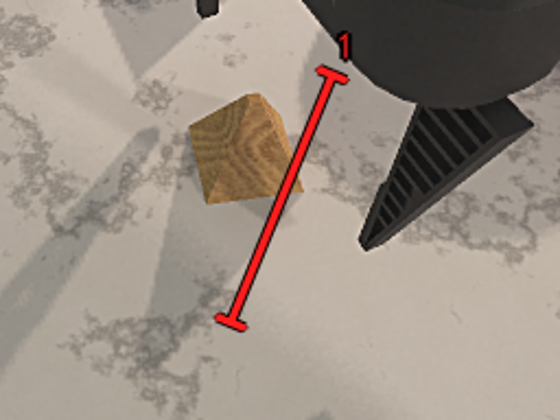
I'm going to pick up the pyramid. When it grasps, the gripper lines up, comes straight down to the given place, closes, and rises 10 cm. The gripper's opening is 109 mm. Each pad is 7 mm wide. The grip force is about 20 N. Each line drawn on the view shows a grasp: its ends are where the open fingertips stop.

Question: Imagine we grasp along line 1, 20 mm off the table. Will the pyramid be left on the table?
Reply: Yes
